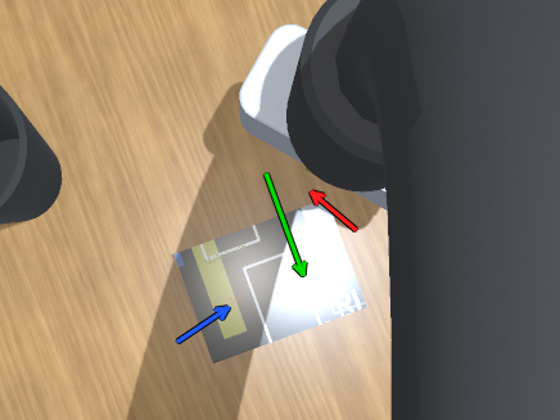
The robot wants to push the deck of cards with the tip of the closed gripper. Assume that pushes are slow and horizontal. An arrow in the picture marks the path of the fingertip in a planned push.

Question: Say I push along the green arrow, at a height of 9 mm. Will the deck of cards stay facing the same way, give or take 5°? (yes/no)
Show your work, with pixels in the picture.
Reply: The push goes from [266, 174] to [303, 274].
In the picture, it goes mostly down.
The center of mass is at [269, 280].
The push's line passes right of the center of mass.
Pushing down, right of the center of mass, turns it clockwise.
Answer: no
